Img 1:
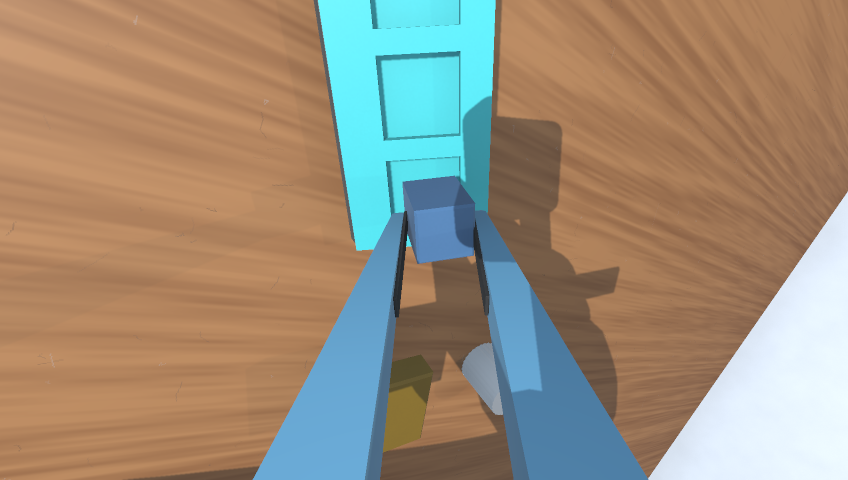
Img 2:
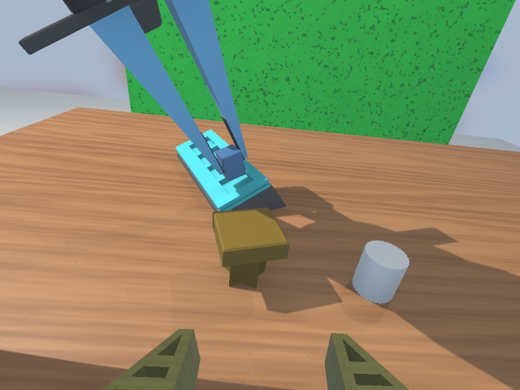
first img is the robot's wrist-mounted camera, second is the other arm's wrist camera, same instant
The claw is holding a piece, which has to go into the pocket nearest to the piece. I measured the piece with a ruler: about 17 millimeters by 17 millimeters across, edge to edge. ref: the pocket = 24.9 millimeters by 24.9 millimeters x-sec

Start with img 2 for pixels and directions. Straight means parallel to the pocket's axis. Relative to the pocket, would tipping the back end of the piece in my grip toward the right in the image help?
No
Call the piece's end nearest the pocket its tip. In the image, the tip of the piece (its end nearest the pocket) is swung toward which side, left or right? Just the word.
left
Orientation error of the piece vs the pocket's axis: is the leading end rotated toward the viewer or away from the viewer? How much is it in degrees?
toward, 1°
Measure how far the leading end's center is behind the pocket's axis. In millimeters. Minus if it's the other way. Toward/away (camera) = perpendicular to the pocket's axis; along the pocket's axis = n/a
0.2
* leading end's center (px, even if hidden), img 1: (429, 202)
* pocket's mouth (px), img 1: (425, 193)
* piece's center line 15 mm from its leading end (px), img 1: (439, 222)
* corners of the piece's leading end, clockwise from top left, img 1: (404, 182), (452, 177), (452, 220), (407, 226)
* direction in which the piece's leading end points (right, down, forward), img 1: [-0.20, -0.48, 0.86]
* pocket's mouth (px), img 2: (235, 180)
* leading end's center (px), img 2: (233, 173)
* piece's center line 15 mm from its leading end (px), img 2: (229, 159)
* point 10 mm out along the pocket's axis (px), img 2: (232, 172)
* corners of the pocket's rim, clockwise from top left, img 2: (218, 181), (241, 168), (253, 180), (229, 194)
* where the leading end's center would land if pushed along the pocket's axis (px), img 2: (236, 180)
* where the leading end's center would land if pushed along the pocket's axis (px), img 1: (427, 193)
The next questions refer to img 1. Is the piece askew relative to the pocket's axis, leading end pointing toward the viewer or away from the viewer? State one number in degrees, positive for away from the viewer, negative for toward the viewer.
-1
